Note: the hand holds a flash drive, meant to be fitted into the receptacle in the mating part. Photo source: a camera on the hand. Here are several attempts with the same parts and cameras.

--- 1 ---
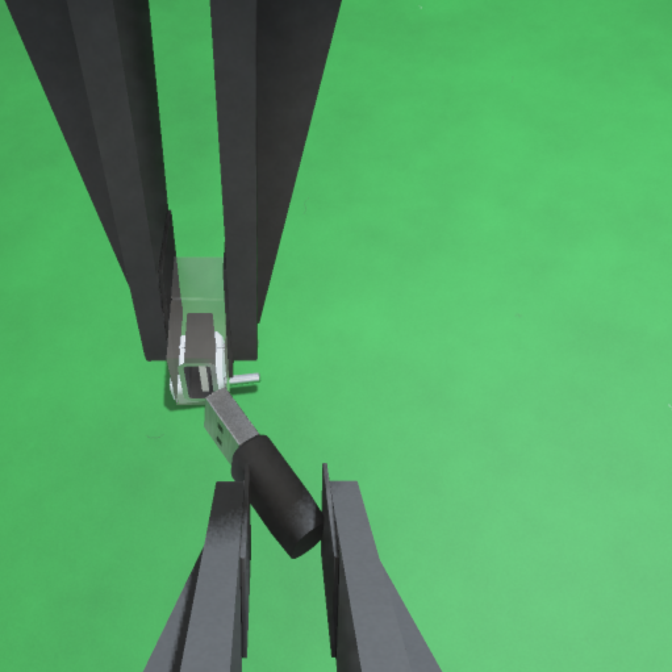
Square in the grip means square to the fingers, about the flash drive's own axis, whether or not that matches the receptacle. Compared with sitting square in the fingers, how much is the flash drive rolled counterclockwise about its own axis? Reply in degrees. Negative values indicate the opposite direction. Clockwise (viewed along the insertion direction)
-6.5
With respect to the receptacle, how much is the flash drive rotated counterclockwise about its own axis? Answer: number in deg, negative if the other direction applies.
-6.0
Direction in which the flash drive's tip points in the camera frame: [-0.57, -0.71, 0.41]

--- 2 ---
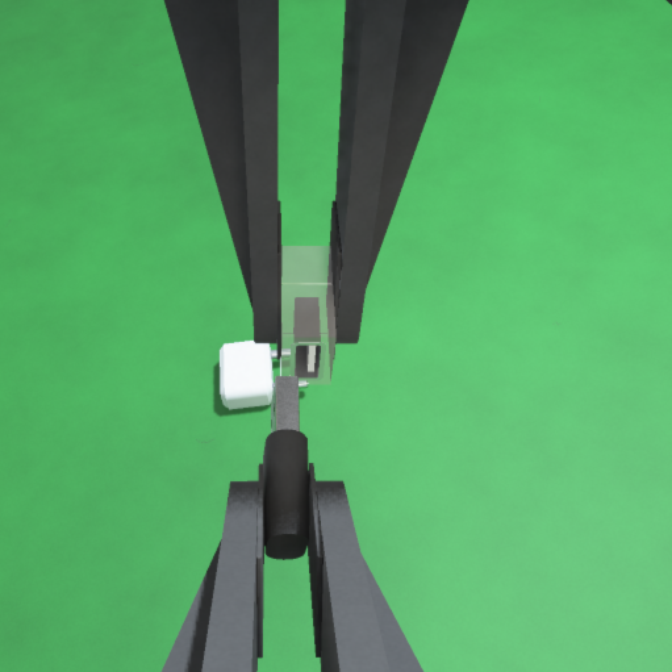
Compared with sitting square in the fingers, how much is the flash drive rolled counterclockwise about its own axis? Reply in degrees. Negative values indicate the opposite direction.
-4.5
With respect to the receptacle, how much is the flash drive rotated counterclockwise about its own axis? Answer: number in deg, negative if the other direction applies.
-4.5
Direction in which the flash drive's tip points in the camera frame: [-0.01, -0.83, 0.56]
